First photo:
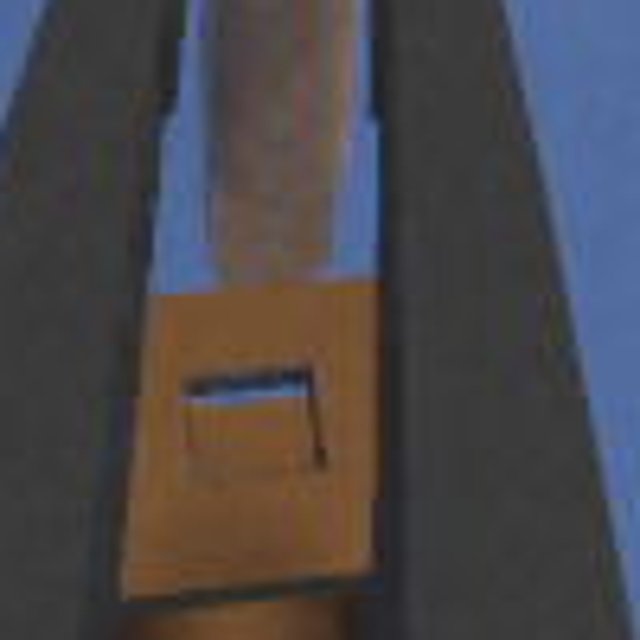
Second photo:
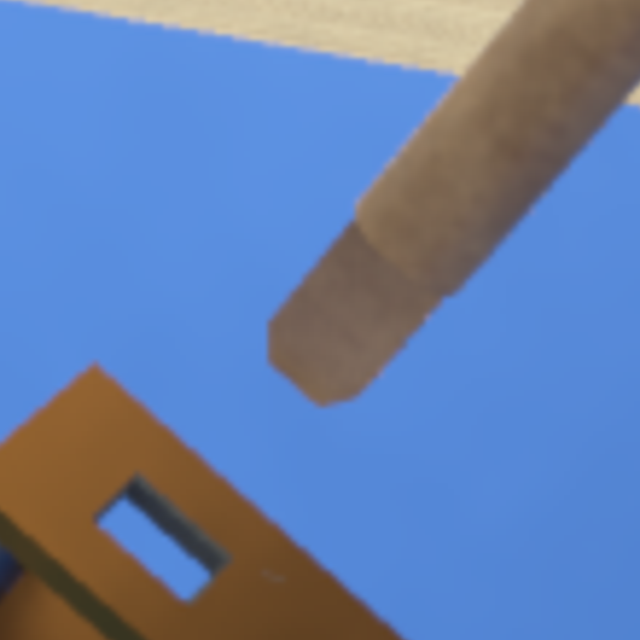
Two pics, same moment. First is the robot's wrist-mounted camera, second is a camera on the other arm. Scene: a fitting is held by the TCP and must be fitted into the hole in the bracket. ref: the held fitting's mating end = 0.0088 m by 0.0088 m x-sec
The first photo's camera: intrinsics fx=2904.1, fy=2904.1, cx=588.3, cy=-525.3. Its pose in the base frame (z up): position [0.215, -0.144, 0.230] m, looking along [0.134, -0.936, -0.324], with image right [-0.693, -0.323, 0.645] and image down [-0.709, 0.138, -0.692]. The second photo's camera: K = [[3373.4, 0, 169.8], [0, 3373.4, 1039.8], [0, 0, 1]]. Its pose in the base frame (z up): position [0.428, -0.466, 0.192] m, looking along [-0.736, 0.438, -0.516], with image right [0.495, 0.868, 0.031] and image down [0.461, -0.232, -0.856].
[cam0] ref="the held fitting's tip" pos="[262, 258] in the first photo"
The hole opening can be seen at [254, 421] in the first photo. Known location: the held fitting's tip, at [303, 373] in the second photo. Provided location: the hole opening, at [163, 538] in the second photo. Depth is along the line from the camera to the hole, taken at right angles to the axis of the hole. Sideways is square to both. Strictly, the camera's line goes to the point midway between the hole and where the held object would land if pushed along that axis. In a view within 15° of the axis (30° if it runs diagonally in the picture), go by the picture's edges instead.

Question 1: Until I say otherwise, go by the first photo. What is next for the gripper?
It's lined up and straight, so slide it straight in.
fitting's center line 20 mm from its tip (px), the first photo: [273, 68]
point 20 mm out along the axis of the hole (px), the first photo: [264, 248]
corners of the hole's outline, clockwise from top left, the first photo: [187, 378], [306, 366], [321, 465], [198, 478]
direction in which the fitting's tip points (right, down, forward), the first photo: [-0.10, 0.83, 0.55]
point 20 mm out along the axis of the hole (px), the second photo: [311, 362]
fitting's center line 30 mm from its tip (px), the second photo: [551, 80]
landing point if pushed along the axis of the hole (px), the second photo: [164, 539]
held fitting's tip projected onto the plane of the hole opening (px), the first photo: [252, 421]
